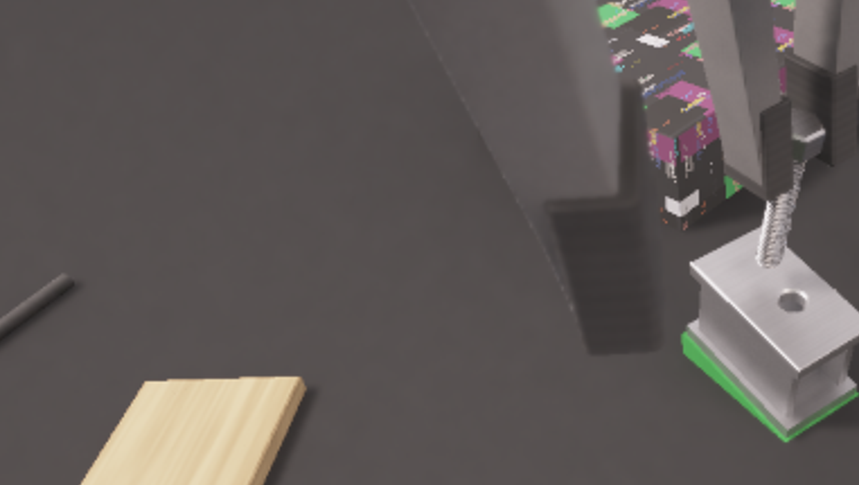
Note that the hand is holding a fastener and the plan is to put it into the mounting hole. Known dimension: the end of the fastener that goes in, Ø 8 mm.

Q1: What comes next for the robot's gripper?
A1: Swing the fastener's rear end 4 degrees left and 2 degrees toward the camera, pivoting on its leading end. Move the fastener 8.9 mm right and 6.8 mm toward the camera. Then guide it straight in.
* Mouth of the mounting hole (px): (792, 300)
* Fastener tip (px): (768, 260)
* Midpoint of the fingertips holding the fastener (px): (790, 164)
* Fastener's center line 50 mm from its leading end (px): (799, 123)
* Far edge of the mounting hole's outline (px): (793, 290)
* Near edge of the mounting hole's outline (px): (791, 310)
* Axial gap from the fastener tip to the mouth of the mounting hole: 8.6 mm
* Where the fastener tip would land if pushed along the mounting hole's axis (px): (765, 279)
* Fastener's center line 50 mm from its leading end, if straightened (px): (786, 125)
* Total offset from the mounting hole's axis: 11.2 mm
